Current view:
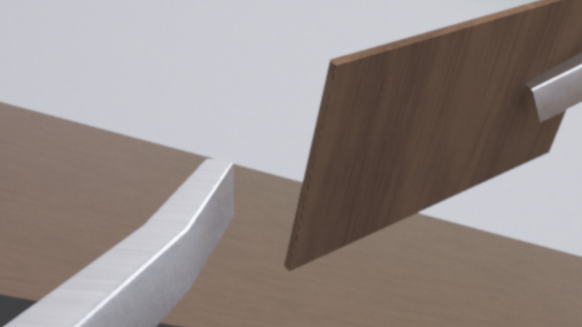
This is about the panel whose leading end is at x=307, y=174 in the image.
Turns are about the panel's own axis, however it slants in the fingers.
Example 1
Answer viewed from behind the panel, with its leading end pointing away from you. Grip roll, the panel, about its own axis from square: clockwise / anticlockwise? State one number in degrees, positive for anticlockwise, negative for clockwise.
15.7
